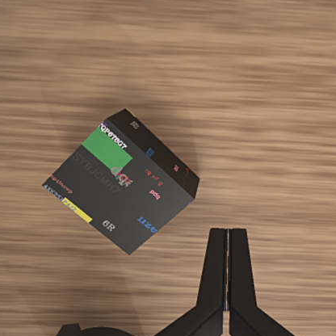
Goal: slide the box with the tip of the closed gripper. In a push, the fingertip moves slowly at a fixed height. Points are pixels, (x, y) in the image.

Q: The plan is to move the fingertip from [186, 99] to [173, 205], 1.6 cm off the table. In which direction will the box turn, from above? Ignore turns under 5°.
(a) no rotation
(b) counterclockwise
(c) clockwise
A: c
